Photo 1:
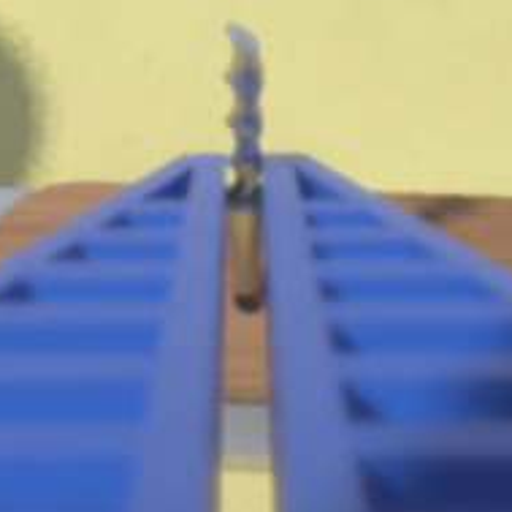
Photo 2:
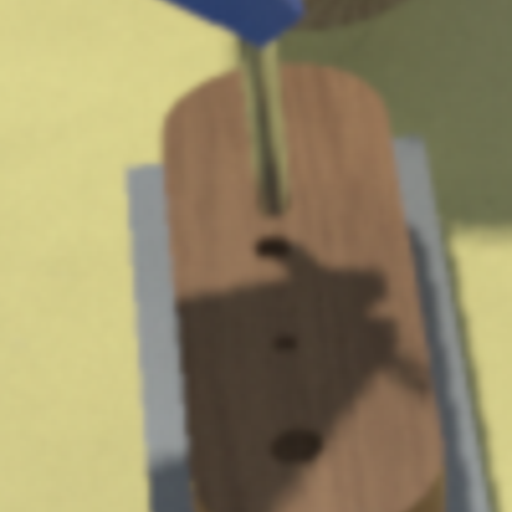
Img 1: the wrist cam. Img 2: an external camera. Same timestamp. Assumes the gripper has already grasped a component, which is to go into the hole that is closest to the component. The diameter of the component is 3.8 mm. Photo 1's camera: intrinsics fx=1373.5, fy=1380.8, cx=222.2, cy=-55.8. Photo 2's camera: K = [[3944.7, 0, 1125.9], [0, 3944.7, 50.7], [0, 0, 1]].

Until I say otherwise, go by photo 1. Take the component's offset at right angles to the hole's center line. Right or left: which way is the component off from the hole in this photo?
It's off to the left.
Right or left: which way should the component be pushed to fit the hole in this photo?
It should be pushed to the right.
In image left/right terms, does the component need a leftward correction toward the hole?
No
